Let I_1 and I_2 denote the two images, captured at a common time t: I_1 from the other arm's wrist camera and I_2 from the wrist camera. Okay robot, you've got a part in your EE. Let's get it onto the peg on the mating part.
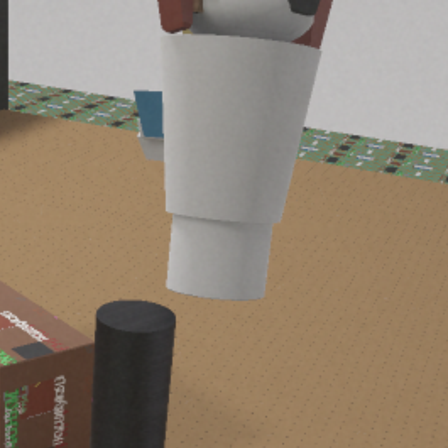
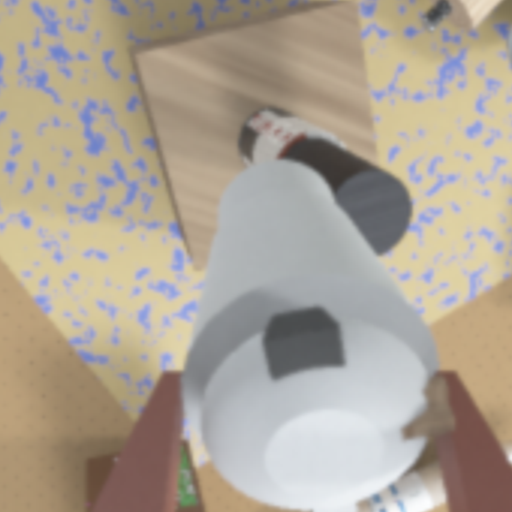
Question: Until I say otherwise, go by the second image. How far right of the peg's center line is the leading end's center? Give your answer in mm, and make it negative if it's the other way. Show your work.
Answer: Leading end at [276, 217], peg at [370, 215]
Gap along the axis ≈ 3.7 mm
Pushed straight on, it lands at [273, 213]
Its miss has a component of 98.2 px left
Scale that way ≈ 3.97 px/mm
Offset = 98.2 / 3.97 = 24.7 mm
So: -24.7

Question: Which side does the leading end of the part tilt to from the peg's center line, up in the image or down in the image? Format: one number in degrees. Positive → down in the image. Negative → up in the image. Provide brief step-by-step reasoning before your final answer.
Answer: Leading end at [276, 217]
50 mm back along its center line: [300, 335]
If it were straight, that would be at [340, 287]
The difference has a component of 47.8 px down in the image
At about 5.26 px/mm, that's 47.8 / 5.26 = 9.1 mm
Its back end leans asin(9.1 / 50) = 10° that way, so its leading end points up in the image
So: -10

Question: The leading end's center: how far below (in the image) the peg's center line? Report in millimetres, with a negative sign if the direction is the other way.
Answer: -1.9

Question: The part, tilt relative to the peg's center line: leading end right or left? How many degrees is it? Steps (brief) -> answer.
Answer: Leading end at [276, 217]
50 mm back along its center line: [300, 335]
If it were straight, that would be at [340, 287]
The difference has a component of 37.0 px left
At about 5.43 px/mm, that's 37.0 / 5.43 = 6.8 mm
Its back end leans asin(6.8 / 50) = 8° that way, so its leading end points right
So: 8 degrees right
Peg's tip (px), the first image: [136, 315]
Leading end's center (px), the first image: [215, 291]
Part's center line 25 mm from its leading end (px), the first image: [224, 201]
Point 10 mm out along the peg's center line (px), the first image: [138, 280]
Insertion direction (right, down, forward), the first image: [-0.08, 0.87, 0.48]
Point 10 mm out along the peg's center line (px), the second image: [385, 226]
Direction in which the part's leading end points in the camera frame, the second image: [-0.08, -0.62, 0.78]
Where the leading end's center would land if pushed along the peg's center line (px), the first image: [213, 304]

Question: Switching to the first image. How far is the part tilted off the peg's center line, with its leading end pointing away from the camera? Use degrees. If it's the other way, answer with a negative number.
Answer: -13

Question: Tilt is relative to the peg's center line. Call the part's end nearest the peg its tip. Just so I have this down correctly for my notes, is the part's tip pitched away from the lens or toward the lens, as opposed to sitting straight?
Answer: Toward
